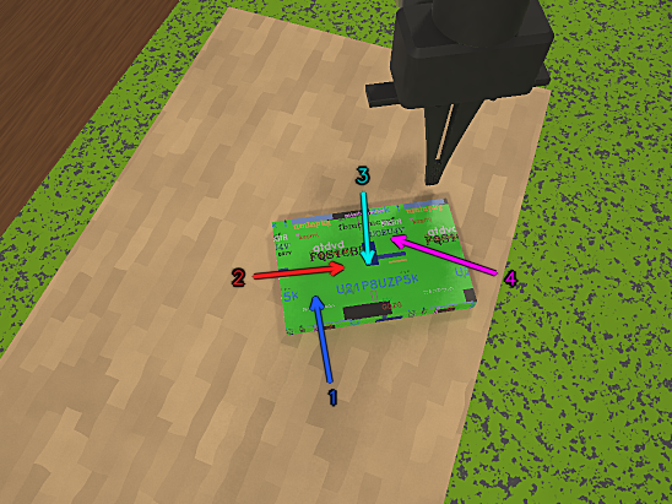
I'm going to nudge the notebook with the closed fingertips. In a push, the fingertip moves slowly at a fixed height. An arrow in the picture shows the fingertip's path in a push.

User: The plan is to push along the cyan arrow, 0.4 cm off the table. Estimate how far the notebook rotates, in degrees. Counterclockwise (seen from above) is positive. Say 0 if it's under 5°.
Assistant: 0
